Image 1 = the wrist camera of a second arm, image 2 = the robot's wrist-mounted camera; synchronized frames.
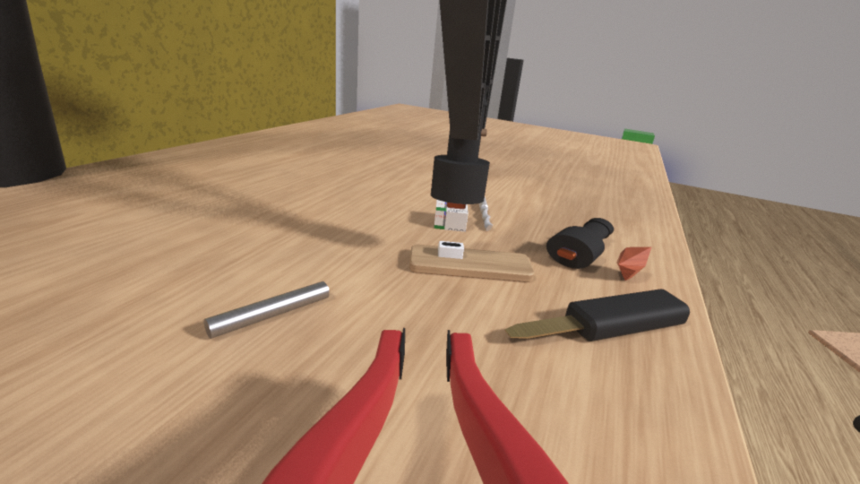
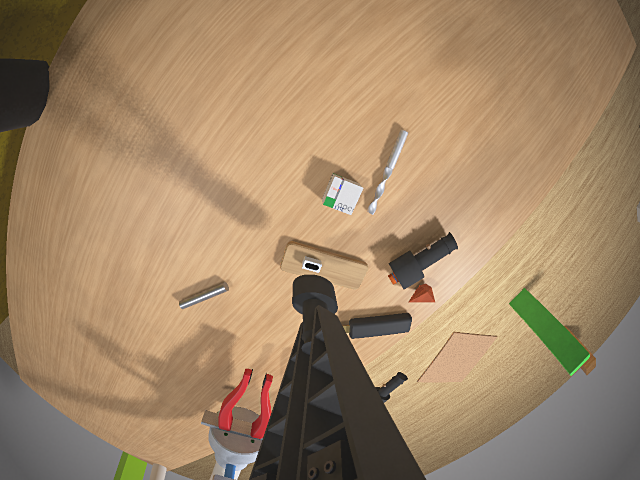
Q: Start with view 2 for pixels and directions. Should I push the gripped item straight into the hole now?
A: Yes. It's lined up and straight, so guide it straight in.

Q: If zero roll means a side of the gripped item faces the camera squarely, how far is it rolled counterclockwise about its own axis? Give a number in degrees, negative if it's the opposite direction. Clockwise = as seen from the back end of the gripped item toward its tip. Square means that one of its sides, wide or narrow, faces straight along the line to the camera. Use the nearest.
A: -23

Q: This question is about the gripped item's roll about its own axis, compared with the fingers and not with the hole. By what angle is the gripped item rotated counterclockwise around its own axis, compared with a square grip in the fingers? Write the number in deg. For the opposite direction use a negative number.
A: 17
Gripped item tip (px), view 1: (456, 207)
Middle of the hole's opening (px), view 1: (451, 244)
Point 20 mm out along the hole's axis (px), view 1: (455, 215)
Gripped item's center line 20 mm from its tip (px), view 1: (460, 175)
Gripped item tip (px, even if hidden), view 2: (313, 282)
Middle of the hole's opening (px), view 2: (311, 266)
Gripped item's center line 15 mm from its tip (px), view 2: (314, 293)
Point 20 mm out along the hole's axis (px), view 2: (313, 279)
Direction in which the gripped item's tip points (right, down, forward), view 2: [-0.07, -0.41, 0.91]
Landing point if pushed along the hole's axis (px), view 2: (311, 266)
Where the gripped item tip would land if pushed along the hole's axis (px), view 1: (451, 244)
